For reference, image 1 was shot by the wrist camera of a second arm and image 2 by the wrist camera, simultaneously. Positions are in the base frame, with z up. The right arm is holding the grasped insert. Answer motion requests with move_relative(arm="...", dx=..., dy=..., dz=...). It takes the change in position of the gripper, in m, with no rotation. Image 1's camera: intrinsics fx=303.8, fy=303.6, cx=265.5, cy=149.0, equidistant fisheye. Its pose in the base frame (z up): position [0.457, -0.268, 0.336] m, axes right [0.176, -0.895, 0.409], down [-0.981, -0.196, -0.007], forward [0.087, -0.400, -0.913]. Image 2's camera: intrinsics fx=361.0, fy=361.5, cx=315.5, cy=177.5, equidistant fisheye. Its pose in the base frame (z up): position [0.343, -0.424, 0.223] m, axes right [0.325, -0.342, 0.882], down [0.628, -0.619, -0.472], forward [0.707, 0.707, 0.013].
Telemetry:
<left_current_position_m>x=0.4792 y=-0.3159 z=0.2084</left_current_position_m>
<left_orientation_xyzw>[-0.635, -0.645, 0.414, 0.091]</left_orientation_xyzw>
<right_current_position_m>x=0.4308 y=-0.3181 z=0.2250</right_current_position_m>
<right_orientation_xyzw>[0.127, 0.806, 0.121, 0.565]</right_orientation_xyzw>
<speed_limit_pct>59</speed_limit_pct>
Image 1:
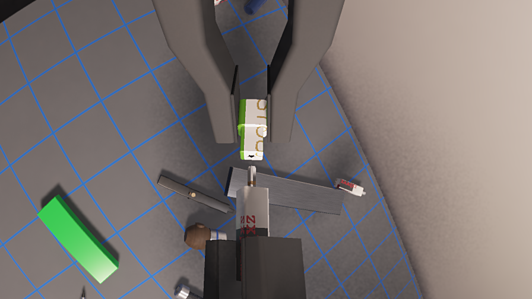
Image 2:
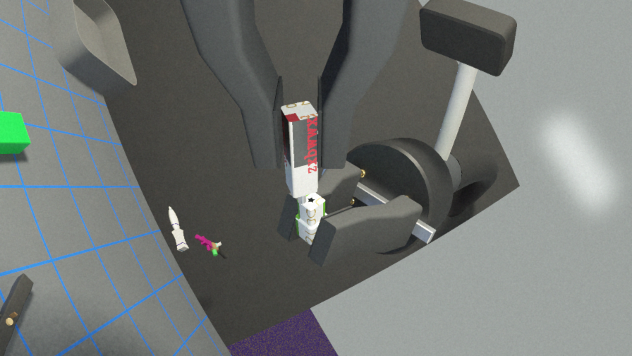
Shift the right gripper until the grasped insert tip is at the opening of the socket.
move_relative(arm="right", dx=0.0041, dy=0.0026, dz=0.0039)
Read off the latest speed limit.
59%
